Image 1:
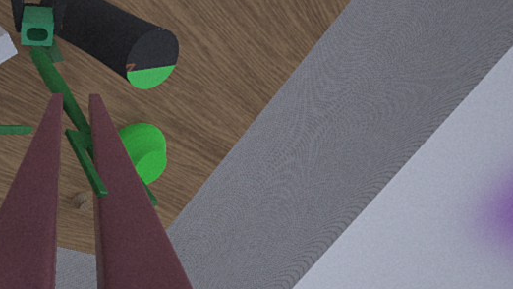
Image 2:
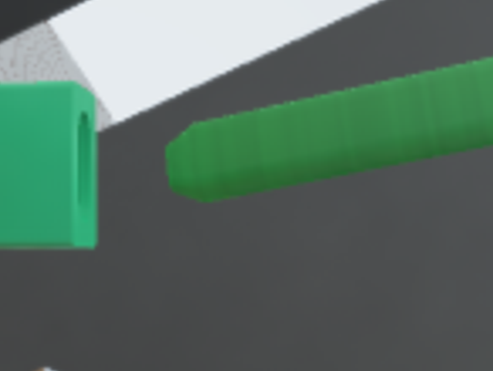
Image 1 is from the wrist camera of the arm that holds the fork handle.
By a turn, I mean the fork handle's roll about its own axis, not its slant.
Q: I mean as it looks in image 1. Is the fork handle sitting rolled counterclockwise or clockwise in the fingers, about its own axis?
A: Clockwise
